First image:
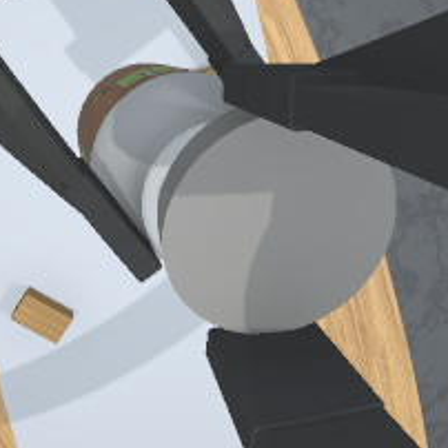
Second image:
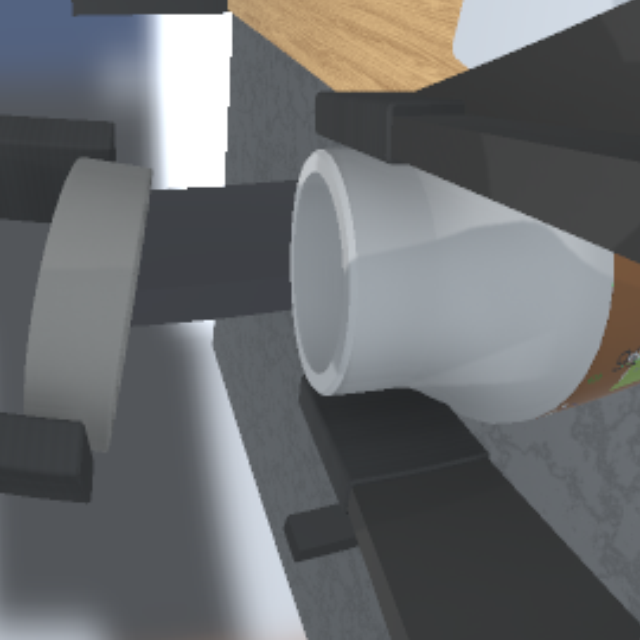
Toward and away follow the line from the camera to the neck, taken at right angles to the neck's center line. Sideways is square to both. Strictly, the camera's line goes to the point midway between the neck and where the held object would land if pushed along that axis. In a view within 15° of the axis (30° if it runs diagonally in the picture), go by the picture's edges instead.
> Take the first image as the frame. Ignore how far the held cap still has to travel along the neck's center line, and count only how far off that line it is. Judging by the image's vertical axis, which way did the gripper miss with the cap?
Up
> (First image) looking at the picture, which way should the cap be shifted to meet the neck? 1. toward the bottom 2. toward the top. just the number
1
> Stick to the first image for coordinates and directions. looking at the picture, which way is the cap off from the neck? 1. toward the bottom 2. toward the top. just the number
2
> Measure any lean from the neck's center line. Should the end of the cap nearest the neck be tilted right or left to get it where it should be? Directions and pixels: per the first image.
left
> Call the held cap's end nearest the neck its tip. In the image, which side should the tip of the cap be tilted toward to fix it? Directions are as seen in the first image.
Left
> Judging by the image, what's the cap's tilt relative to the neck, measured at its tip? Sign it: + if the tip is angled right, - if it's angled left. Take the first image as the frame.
7°
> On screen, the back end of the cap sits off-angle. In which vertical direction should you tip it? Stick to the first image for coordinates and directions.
Up
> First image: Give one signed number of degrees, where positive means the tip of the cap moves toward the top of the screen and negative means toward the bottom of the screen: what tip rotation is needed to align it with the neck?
-5
